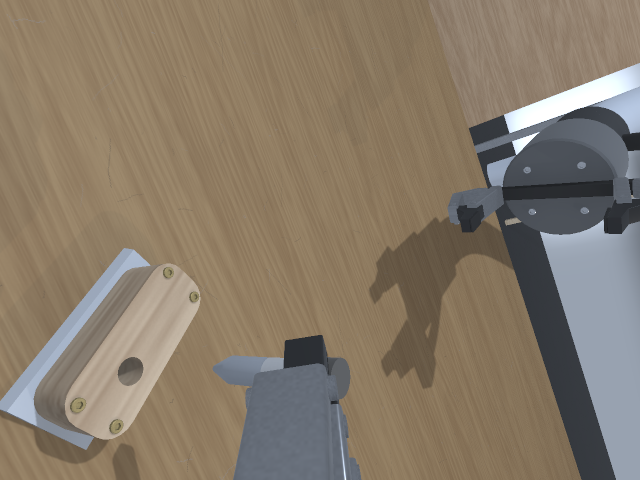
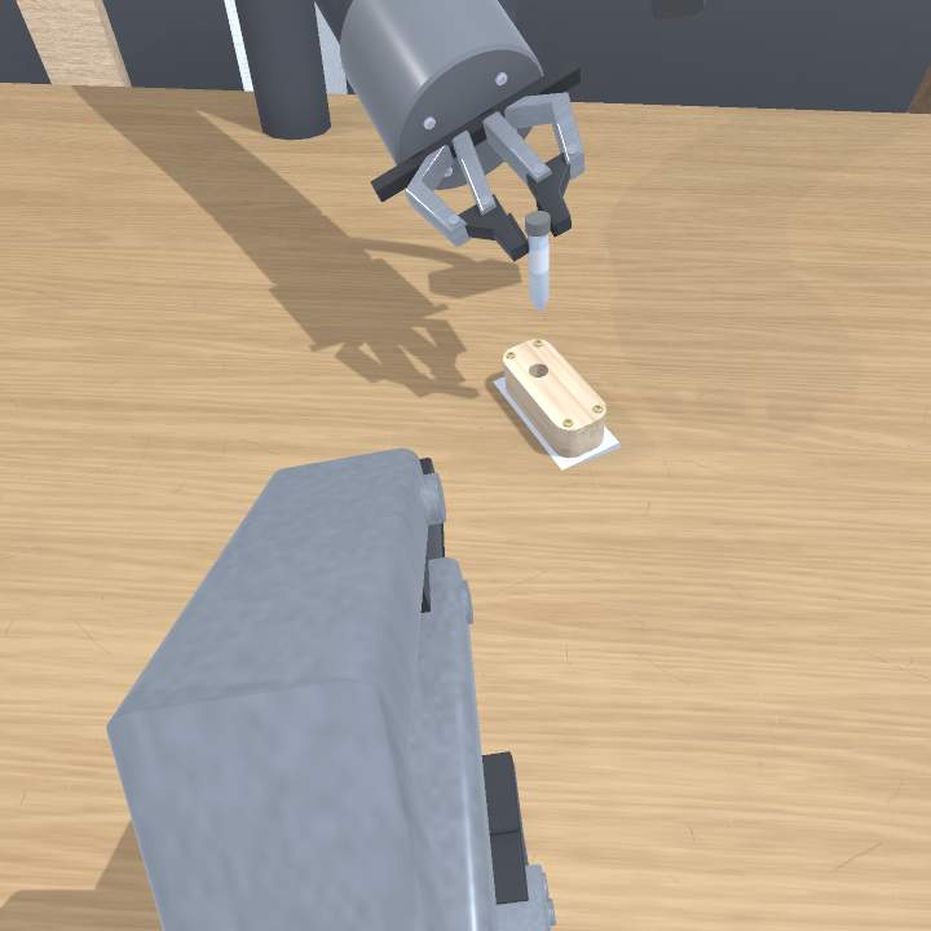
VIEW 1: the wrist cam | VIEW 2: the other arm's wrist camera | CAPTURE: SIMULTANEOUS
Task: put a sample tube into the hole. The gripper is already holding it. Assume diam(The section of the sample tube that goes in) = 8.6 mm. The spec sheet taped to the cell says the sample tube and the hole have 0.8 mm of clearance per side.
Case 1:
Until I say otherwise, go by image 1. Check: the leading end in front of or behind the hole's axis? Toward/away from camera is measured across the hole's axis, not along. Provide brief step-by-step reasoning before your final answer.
Image 1: leading end at (215, 368), hole at (130, 371)
Image 2: leading end at (539, 310), hole at (538, 370)
Let g be the gap along the axis, d the offset away from image 1's camera, and s the offset downward in image 1
s ≈ -3.4 mm
In image 1 it looks 24.5 mm out along the axis: 0.55 g + 0.83 d + 0.01 s = 24.5
In image 2 it looks 27.6 mm out along the axis: 0.72 g - 0.56 d + 0.41 s = 27.6
Solving: g = 41.7 mm, d = 1.9 mm
Answer: behind

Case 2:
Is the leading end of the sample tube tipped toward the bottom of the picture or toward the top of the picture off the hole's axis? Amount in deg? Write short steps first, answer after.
Leading end at (215, 368)
30 mm back along its center line: (289, 374)
If it were straight, that would be at (289, 374)
The difference has a component of 0.0 px toward the bottom of the picture
At about 3.72 px/mm, that's 0.0 / 3.72 = 0.0 mm
Its tail end leans asin(0.0 / 30) = 0° that way
Answer: 0 degrees

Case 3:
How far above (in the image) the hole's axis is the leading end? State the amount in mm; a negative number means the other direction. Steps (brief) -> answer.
Leading end at (215, 368), hole at (130, 371)
Gap along the axis ≈ 41.8 mm
Pushed straight in, it lands at (137, 362)
Its miss has a component of 9.7 px toward the top of the picture
Scale that way ≈ 2.86 px/mm
Offset = 9.7 / 2.86 = 3.4 mm
Answer: 3.4
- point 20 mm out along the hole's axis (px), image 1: (165, 374)
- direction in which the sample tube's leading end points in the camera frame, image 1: [-0.84, 0.11, 0.53]
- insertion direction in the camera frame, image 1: [-0.84, 0.11, 0.53]
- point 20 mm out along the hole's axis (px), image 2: (537, 341)
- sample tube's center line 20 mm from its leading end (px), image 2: (538, 273)
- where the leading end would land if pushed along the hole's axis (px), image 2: (541, 375)
